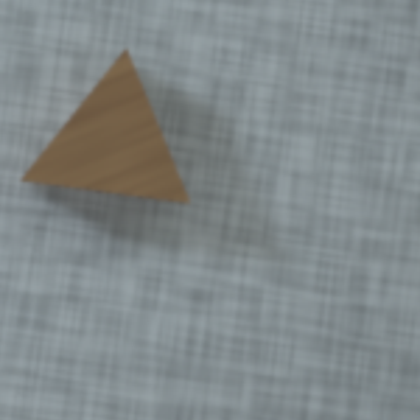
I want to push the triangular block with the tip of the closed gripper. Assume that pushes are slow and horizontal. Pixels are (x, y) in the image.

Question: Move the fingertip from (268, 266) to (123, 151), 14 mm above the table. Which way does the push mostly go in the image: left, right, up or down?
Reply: left

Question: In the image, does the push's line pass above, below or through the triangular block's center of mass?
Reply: Through it

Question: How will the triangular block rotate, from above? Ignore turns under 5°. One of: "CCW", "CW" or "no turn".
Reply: no turn
